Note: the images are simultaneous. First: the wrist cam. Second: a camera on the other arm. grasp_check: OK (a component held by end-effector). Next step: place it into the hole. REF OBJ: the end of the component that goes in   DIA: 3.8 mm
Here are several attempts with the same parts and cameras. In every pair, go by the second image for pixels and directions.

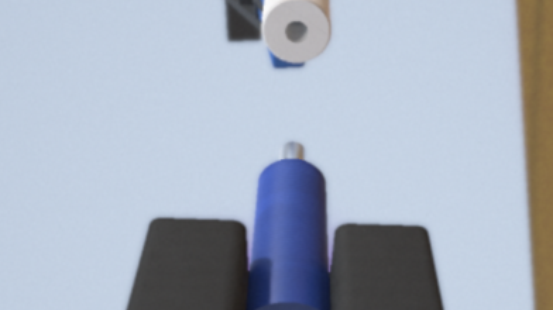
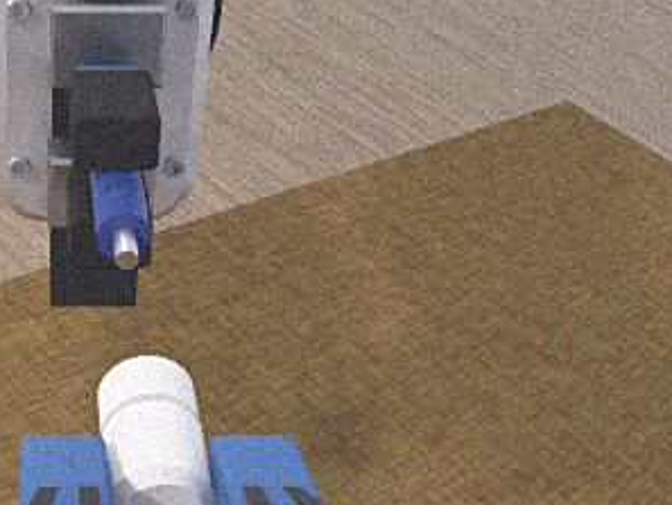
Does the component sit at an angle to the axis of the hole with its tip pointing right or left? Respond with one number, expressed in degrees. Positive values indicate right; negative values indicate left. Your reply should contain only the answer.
0
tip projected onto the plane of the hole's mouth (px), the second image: (145, 393)

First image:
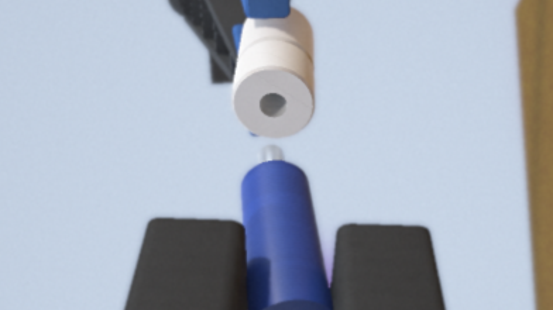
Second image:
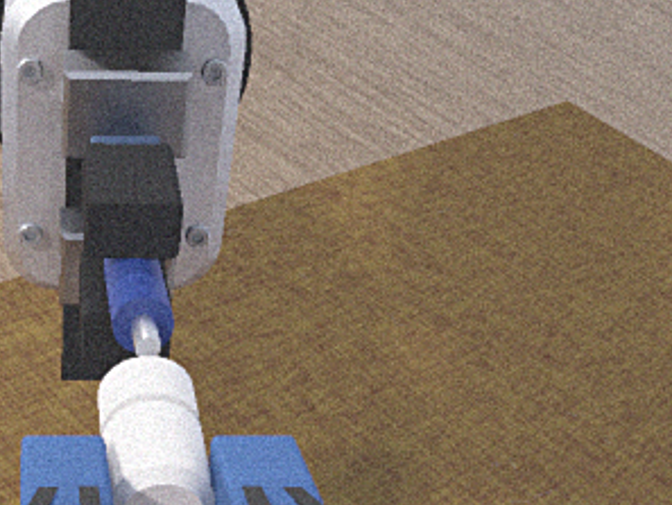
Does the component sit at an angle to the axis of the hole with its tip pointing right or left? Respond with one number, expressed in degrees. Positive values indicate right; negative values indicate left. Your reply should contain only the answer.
1
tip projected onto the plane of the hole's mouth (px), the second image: (154, 394)

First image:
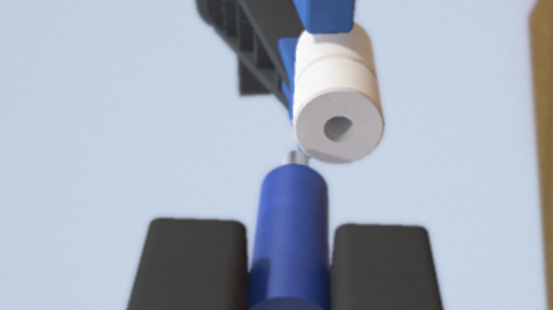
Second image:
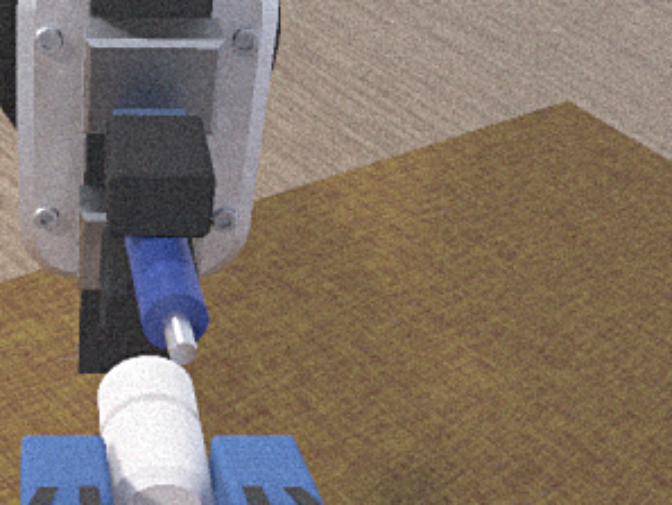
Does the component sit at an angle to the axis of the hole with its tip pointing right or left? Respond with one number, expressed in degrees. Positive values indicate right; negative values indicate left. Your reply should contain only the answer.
2
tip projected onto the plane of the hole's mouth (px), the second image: (184, 358)

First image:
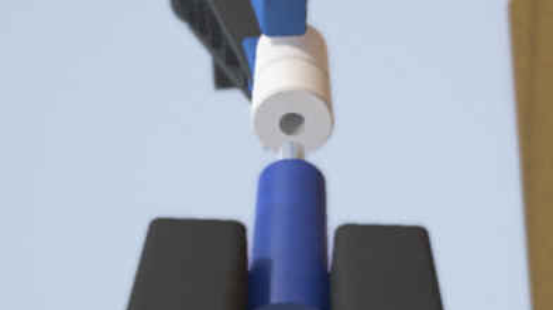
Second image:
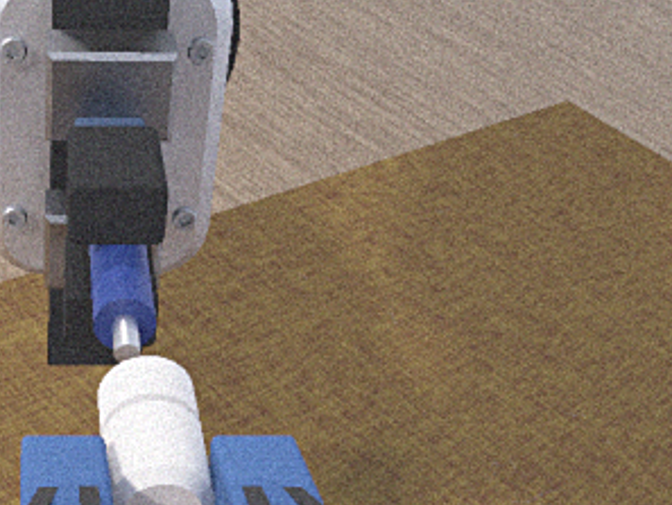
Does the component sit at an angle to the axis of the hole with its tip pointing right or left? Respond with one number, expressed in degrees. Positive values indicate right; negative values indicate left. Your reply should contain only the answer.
-1
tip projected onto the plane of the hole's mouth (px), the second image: (132, 393)

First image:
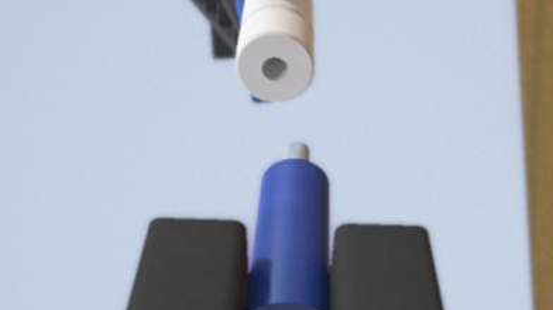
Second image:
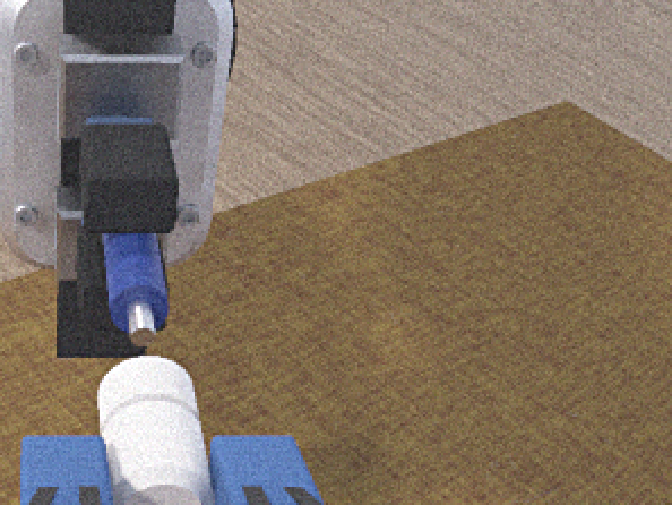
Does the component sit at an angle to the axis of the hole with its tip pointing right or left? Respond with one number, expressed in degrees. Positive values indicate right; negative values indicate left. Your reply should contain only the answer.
0
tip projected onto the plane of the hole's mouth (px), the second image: (154, 416)
